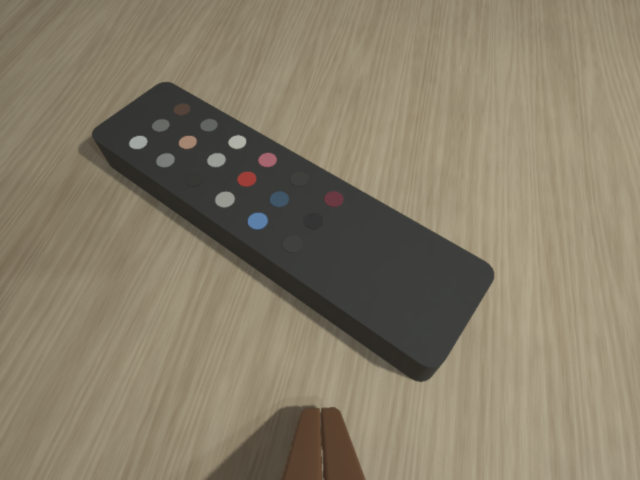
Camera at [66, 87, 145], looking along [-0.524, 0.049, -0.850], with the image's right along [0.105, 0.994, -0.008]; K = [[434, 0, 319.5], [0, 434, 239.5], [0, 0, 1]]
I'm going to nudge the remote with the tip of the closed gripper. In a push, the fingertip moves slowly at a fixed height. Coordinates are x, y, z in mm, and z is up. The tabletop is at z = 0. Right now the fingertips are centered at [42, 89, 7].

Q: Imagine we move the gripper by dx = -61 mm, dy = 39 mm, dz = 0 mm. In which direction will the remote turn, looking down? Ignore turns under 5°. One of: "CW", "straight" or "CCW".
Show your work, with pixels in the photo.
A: The push goes from [320, 414] to [405, 231].
In the photo, it goes mostly up.
The center of mass is at [273, 208].
The push's line passes right of the center of mass.
Pushing up, right of the center of mass, turns it counterclockwise.
Answer: CCW

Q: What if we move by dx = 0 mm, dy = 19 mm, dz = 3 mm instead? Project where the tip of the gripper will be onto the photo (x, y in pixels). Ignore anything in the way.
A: [383, 405]
